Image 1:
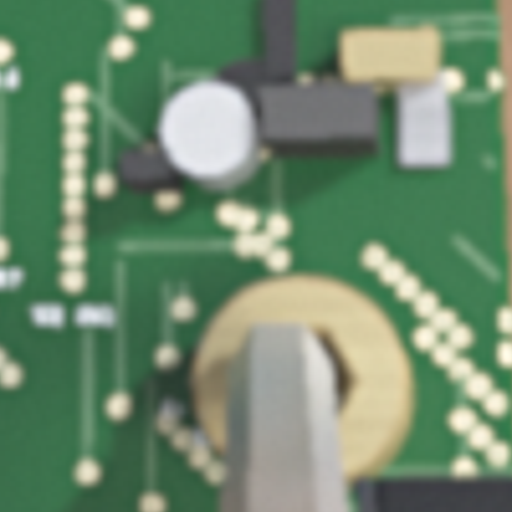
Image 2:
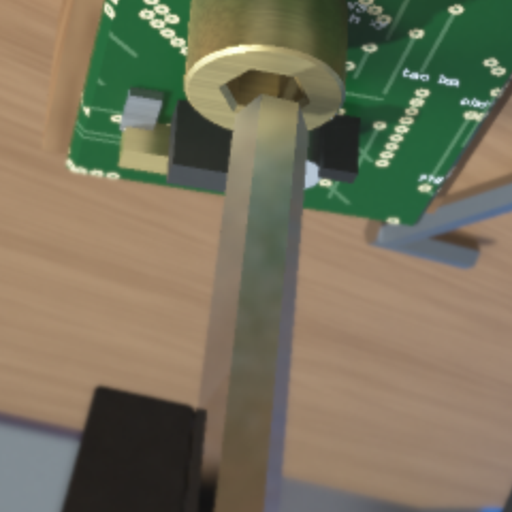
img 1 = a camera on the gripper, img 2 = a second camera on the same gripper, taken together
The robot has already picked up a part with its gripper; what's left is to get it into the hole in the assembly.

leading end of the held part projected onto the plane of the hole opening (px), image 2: (273, 102)
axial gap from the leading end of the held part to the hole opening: 2.2 mm
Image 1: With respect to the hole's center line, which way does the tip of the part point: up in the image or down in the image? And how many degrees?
up, 21°
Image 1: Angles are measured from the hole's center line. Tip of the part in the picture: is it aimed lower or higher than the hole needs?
higher
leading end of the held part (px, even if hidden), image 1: (279, 363)
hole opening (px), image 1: (297, 380)
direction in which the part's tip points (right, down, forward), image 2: [0.03, -0.70, 0.71]
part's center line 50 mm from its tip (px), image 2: (234, 490)
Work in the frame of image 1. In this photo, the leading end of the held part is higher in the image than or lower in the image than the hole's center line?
higher
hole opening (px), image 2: (264, 95)
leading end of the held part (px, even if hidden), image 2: (272, 121)
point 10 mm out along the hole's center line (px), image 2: (259, 181)
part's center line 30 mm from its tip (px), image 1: (282, 488)
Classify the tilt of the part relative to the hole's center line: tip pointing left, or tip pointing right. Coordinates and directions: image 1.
left
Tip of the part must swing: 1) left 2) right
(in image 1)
2
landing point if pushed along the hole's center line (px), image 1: (282, 367)
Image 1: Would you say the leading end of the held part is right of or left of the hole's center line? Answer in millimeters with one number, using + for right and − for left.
-1.1
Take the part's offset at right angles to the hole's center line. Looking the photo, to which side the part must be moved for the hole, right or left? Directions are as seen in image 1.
Right
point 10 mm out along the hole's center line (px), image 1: (284, 366)
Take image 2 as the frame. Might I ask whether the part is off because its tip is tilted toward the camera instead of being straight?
No
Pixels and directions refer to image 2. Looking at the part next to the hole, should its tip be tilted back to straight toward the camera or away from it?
Its tip should be tilted back toward the camera.
